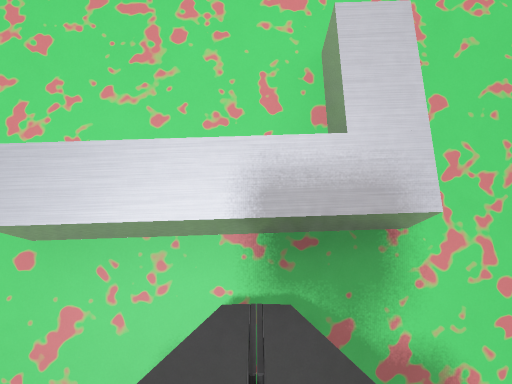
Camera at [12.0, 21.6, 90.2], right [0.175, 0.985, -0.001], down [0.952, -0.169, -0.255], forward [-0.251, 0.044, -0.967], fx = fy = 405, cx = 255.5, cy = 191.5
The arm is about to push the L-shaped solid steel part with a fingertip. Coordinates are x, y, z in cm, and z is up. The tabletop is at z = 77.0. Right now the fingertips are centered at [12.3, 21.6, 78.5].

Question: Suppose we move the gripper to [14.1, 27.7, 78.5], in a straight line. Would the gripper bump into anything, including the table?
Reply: No

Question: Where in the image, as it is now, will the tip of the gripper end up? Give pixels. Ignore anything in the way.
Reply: [488, 336]

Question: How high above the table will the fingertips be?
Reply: 1.5 cm
